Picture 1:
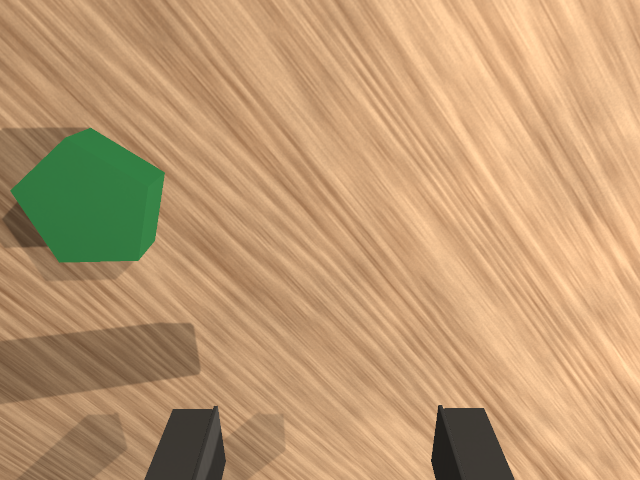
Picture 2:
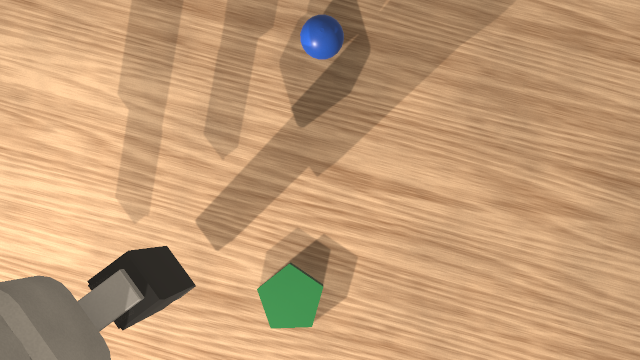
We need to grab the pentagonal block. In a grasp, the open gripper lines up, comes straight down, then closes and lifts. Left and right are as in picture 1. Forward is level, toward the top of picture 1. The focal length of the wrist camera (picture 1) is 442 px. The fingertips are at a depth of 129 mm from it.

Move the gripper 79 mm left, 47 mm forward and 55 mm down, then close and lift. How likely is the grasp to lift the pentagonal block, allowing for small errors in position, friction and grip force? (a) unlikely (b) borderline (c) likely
c
